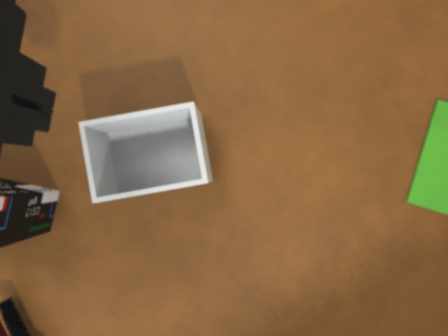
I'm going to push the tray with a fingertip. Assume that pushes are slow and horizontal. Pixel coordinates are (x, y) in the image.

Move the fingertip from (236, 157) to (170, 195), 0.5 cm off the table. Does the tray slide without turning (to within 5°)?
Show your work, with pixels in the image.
In the image, it goes mostly left.
The center of mass is at (152, 154). Projected to the push's height, it's at (157, 155).
The push's line passes below the center of mass.
Pushing left, below the center of mass, turns it clockwise.
Answer: No
